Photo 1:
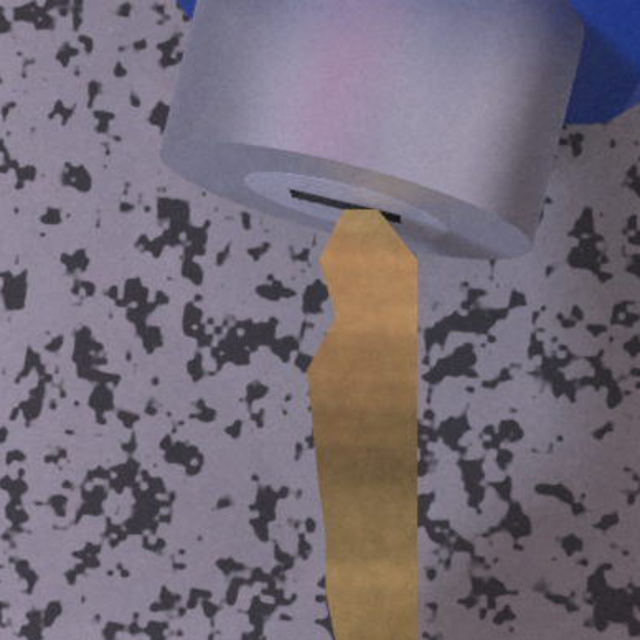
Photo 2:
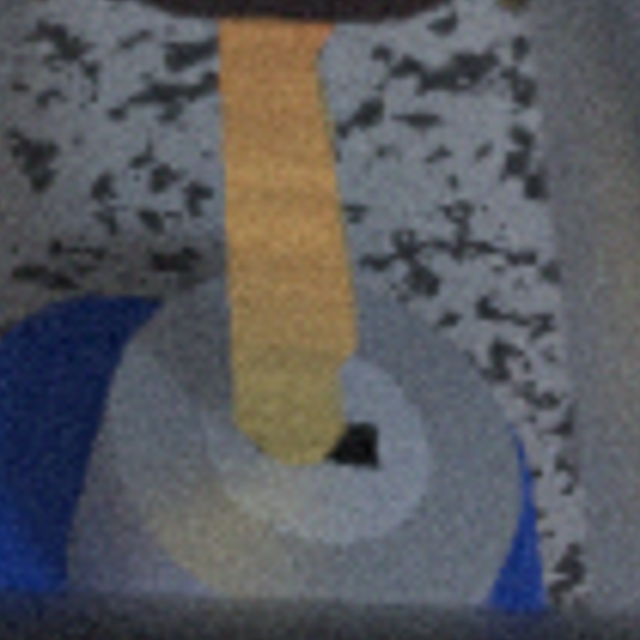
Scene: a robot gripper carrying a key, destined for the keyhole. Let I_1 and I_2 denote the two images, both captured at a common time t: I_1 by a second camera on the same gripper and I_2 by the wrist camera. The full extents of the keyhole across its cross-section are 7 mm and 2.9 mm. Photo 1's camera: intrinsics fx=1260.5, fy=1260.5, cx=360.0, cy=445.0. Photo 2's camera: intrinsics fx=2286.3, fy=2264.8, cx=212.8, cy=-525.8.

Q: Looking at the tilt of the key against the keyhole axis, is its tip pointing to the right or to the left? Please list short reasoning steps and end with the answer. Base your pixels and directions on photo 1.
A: Tip at (360, 213)
20 mm back along its center line: (360, 545)
If it were straight, that would be at (280, 536)
The difference has a component of 79.5 px to the right
At about 16.63 px/mm, that's 79.5 / 16.63 = 4.8 mm
Its back end leans asin(4.8 / 20) = 14° that way, so its tip points to the left
Answer: left
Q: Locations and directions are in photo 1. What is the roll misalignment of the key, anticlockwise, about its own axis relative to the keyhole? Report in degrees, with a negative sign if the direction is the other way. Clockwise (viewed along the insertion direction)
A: -3
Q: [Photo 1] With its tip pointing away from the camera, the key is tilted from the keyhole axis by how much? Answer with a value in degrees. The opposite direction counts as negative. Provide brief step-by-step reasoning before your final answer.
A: If it were straight, the key would be seen about 80° from end-on
It's seen about 79° from end-on
Its back end leans 80 - 79 = 1° nearer to the camera, so its tip points further from the camera
Answer: 1
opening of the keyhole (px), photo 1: (345, 205)
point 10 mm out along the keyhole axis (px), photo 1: (306, 365)
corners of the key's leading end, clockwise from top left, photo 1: (343, 209), (377, 209), (376, 217), (344, 217)
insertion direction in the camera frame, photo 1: [0.24, -0.97, 0.00]
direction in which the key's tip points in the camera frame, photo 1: [0.00, -1.00, 0.01]
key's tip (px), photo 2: (300, 444)
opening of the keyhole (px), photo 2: (317, 438)
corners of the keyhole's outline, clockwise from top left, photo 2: (255, 406), (377, 425), (379, 470), (255, 451)
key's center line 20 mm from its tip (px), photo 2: (293, 180)
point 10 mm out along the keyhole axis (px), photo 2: (360, 317)
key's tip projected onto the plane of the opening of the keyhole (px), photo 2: (298, 448)
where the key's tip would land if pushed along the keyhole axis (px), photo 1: (362, 207)
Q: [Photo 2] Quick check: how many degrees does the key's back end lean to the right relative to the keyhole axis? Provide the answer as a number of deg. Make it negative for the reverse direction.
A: -13
